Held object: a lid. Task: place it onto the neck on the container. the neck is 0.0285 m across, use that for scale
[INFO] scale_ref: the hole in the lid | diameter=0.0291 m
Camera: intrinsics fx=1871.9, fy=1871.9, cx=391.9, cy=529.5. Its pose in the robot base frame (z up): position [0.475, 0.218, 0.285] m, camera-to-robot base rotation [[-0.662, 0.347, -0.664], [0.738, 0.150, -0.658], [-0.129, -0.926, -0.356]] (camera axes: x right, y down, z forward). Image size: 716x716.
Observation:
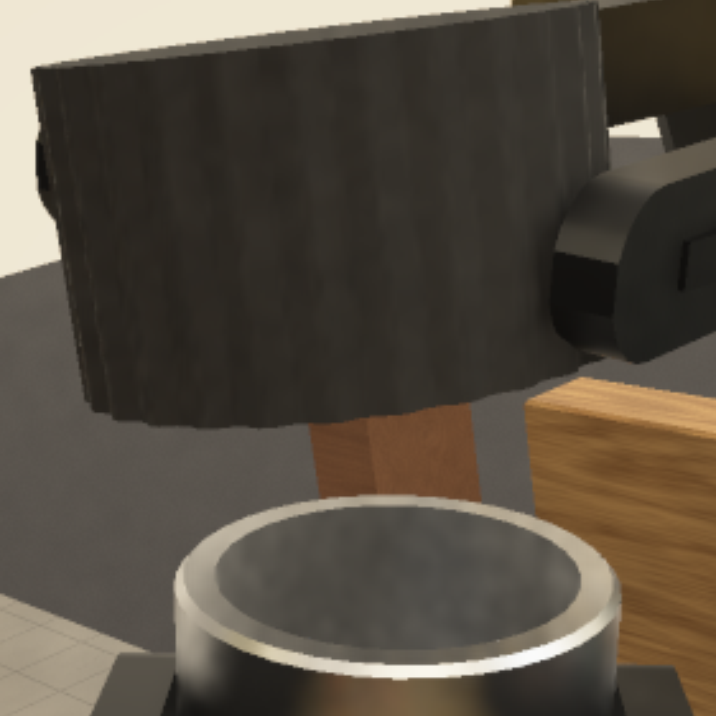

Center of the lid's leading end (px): [354, 360]
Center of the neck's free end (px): [398, 571]
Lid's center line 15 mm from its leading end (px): [325, 124]
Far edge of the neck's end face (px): [397, 495]
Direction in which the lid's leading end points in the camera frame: [0.11, 0.95, 0.28]
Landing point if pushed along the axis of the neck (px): [351, 534]
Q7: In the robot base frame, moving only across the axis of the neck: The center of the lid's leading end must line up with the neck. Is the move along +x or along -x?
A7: +x
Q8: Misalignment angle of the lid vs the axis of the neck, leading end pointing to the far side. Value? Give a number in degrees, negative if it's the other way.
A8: -5.4
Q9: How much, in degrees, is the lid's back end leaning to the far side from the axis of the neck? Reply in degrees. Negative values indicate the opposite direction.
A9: +5.4
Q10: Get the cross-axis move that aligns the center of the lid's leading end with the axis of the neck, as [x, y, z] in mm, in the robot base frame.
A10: [2.6, 6.4, -0.5]
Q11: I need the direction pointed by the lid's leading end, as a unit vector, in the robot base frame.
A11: [0.07, 0.04, -1.00]
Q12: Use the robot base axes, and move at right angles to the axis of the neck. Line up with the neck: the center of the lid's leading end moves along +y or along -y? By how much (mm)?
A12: 6.4 mm +y
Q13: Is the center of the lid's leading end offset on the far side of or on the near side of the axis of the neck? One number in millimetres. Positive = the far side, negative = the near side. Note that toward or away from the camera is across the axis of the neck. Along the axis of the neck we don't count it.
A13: +6.2
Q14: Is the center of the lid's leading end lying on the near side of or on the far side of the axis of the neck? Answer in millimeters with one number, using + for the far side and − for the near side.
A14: +6.2
